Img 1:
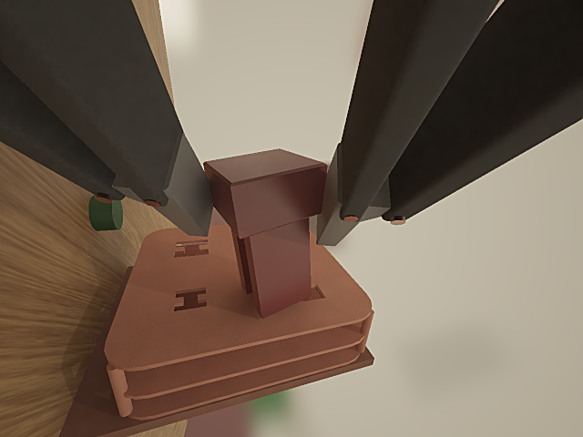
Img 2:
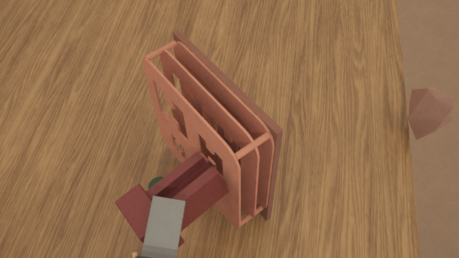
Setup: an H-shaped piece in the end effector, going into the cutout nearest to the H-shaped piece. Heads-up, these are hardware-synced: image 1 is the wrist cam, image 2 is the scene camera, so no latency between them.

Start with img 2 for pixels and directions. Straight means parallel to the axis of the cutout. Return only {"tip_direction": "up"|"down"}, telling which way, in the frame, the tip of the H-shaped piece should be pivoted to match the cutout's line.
{"tip_direction": "down"}

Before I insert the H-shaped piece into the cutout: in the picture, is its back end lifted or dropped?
Dropped

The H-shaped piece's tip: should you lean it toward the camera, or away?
away

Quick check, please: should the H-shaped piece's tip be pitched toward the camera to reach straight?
No

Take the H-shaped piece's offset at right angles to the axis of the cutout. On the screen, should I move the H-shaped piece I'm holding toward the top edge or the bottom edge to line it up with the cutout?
top

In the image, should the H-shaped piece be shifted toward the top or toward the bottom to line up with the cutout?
Toward the top

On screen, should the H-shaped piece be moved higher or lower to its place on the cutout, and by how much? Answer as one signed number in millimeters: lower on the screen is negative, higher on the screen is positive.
+11.4 mm

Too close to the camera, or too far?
Too far.

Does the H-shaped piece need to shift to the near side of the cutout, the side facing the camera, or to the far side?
near

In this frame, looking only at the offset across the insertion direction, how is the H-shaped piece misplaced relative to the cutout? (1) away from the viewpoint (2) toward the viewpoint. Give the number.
1
